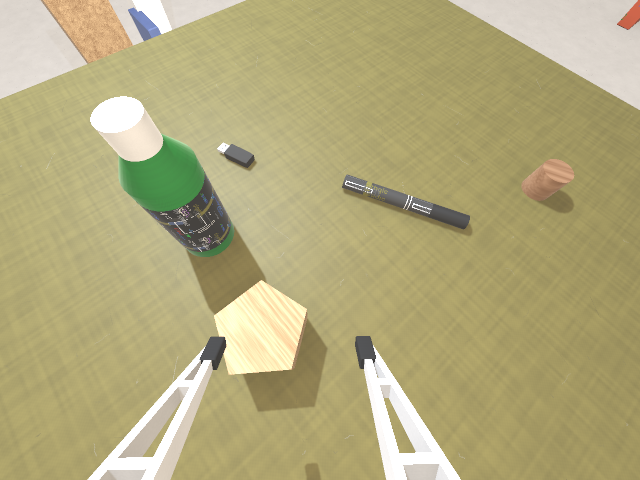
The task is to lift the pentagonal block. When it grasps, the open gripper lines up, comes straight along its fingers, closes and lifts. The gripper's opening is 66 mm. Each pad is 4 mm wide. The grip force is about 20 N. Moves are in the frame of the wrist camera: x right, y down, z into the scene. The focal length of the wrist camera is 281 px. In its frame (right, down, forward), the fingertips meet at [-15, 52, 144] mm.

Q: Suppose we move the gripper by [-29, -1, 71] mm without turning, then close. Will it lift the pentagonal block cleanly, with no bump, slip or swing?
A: No.
